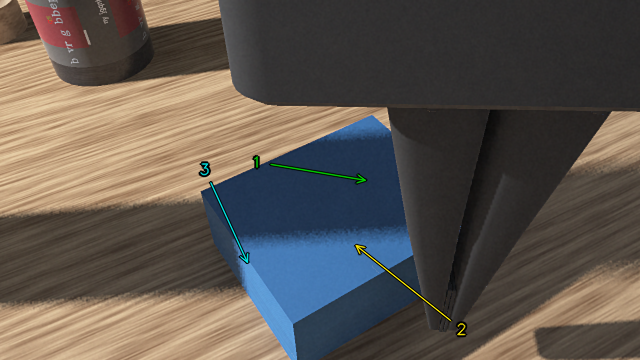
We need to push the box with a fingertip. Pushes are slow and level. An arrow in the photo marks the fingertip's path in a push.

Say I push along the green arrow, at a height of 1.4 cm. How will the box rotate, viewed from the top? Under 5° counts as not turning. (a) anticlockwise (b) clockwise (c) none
b
